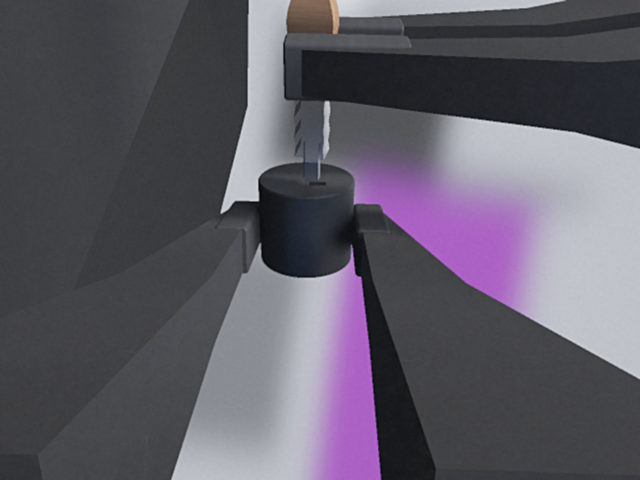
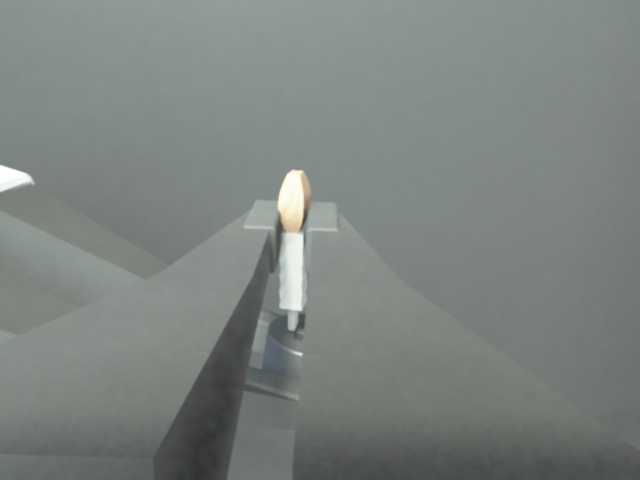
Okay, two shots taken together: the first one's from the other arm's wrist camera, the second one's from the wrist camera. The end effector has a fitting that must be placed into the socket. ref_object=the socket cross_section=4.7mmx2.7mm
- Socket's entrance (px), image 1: (317, 183)
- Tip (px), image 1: (311, 180)
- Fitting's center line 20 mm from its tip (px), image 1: (312, 109)
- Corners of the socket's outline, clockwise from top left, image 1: (308, 181), (325, 181), (325, 185), (308, 185)
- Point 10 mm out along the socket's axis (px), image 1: (317, 148)
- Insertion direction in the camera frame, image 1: [-0.02, 0.88, 0.47]
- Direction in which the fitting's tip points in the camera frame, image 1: [-0.02, 0.81, 0.59]
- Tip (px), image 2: (292, 328)
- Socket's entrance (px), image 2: (298, 336)
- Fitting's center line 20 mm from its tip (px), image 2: (294, 268)
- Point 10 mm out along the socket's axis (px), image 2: (303, 307)
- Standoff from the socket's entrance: 2 mm
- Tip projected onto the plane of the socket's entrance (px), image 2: (292, 332)
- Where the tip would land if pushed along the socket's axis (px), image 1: (311, 186)
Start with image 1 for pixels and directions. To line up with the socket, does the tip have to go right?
Yes
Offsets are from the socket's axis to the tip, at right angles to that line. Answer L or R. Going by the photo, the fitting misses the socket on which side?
L
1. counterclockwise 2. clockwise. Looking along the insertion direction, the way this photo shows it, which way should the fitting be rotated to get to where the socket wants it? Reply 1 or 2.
1
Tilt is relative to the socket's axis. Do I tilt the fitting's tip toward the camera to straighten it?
Yes.
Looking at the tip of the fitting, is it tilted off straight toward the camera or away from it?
Away
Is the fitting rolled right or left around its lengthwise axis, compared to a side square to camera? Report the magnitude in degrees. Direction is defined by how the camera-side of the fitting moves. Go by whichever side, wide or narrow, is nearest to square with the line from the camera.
Unclear from this view: probably between 17 degrees left and 15 degrees right. A closer look or another angle would help.
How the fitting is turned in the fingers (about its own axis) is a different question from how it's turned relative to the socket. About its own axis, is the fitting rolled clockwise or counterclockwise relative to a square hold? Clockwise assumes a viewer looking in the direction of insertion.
Clockwise
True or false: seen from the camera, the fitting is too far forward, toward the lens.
True
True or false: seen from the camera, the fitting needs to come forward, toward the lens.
False
